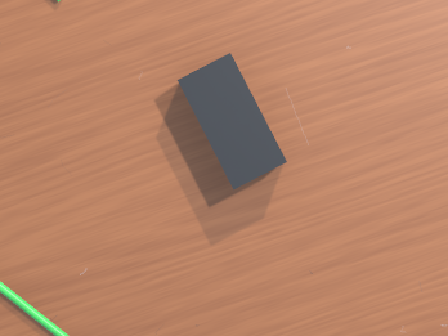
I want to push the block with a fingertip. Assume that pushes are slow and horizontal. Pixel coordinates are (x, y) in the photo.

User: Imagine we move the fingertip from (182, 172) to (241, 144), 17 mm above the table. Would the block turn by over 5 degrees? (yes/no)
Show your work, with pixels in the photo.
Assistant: In the photo, it goes mostly right.
The center of mass is at (231, 121).
The push's line passes below the center of mass.
Pushing right, below the center of mass, turns it counterclockwise.
Answer: yes
